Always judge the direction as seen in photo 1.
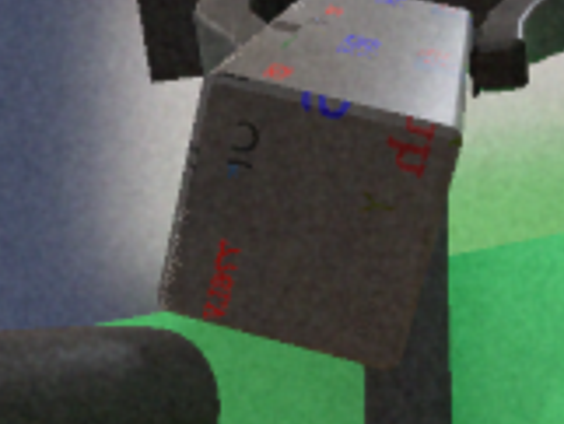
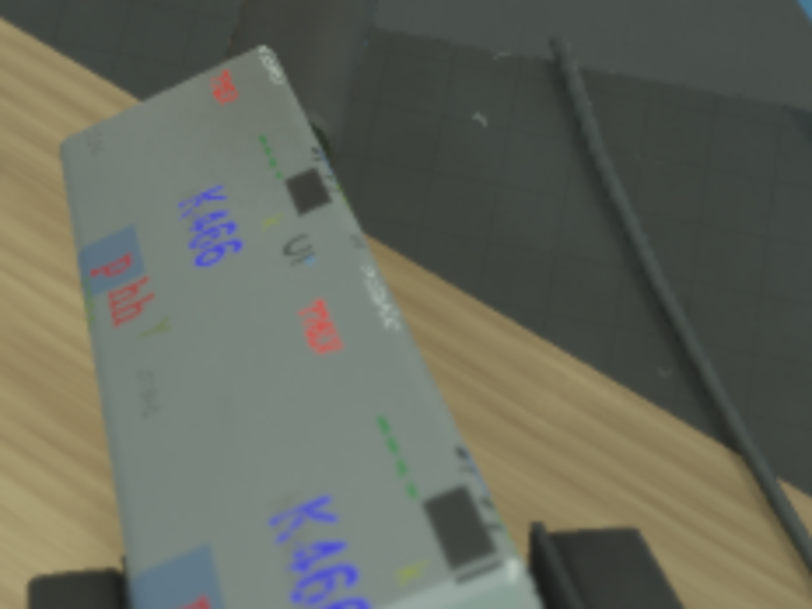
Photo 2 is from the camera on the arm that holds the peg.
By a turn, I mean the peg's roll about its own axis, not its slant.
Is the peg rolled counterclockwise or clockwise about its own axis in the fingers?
Clockwise
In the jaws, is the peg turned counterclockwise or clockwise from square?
Clockwise
